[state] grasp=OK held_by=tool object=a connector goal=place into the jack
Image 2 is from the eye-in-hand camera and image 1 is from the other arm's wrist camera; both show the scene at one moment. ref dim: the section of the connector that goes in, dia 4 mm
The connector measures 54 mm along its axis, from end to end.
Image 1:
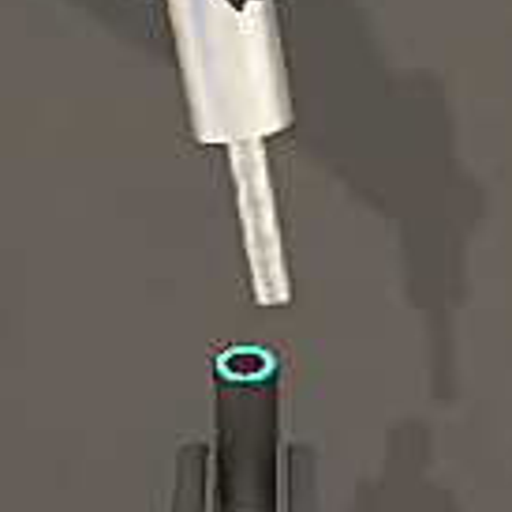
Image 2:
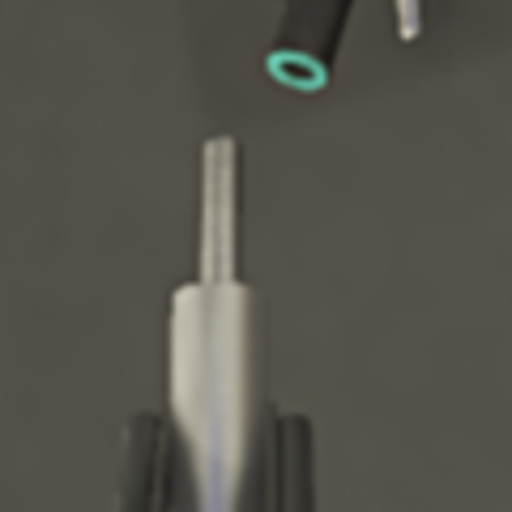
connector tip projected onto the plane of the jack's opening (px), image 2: [252, 59]
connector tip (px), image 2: [224, 142]
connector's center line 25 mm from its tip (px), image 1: [230, 54]
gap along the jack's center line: 10.5 mm
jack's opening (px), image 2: [297, 70]
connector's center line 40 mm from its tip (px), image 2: [217, 509]
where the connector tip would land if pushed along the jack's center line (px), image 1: [276, 384]
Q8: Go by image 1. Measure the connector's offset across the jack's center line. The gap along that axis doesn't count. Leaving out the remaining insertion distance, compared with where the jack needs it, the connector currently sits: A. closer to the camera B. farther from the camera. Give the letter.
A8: A
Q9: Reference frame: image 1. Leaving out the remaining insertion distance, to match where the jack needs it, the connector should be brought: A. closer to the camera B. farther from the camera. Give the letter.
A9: B
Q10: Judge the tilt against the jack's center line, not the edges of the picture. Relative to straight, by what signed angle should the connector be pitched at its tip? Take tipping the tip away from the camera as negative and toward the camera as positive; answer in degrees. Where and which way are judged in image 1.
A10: -13°
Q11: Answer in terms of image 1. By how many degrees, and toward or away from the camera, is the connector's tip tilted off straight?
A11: 13 degrees, toward the camera.
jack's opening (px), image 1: [245, 363]
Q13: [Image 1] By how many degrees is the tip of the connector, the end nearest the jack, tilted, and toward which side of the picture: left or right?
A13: 9° to the right
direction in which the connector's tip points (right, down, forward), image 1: [0.17, 0.89, 0.43]
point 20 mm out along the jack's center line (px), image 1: [241, 200]
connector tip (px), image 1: [275, 302]
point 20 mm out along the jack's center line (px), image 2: [243, 233]
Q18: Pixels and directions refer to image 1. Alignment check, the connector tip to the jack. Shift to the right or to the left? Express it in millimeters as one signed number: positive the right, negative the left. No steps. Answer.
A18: -3.3
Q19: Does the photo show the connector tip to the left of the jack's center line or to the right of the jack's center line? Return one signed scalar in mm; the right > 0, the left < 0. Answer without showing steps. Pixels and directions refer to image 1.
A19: 3.3
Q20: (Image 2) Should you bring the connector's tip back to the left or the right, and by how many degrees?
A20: The right, 16°
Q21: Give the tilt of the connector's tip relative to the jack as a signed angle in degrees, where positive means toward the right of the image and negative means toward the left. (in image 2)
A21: -16°
